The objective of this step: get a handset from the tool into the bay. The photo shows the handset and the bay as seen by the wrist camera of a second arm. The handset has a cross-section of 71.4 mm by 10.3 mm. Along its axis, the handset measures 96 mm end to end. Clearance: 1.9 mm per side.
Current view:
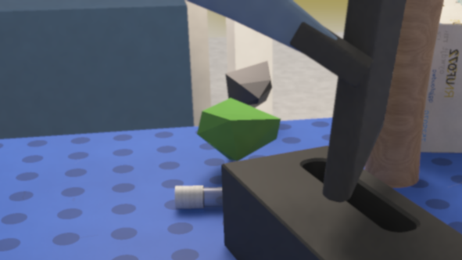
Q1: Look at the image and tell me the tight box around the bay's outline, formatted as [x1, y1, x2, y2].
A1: [303, 158, 416, 230]
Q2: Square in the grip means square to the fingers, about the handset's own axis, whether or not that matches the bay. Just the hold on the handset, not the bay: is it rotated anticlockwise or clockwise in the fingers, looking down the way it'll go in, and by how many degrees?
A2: Clockwise, 3.2°
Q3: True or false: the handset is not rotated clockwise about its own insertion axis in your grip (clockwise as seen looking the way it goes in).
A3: False
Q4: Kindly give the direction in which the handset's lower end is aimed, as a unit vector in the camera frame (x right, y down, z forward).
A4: [-0.07, 0.82, 0.57]
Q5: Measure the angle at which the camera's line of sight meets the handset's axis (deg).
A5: 61.7
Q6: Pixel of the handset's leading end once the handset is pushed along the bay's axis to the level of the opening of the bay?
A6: [352, 194]
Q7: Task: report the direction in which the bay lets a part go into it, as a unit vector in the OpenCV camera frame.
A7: [0.00, 0.88, 0.47]
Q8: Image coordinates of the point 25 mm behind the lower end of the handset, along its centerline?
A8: [364, 100]
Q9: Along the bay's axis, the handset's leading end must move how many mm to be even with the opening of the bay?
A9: 15.7 mm
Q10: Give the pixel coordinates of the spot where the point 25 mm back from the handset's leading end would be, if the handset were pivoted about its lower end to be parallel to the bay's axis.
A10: [359, 97]
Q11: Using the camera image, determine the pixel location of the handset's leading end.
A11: [355, 158]
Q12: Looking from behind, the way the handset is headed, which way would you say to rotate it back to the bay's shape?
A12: Counterclockwise.
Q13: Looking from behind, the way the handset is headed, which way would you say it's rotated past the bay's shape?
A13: Clockwise.
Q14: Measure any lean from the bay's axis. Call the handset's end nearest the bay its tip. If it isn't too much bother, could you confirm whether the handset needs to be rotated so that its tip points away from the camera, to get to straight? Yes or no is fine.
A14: No
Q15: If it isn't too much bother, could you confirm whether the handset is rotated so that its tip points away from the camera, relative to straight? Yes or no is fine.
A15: Yes
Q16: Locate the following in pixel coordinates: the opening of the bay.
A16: [354, 190]
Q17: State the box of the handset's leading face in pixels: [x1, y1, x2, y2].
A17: [327, 123, 378, 201]
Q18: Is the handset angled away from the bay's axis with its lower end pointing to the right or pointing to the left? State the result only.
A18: left
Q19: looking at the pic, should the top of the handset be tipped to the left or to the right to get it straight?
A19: left
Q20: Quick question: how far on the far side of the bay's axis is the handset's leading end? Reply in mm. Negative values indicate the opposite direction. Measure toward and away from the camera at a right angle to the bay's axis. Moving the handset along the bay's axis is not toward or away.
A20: -3.8
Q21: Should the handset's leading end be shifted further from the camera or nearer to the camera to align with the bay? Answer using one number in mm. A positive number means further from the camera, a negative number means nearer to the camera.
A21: 3.8
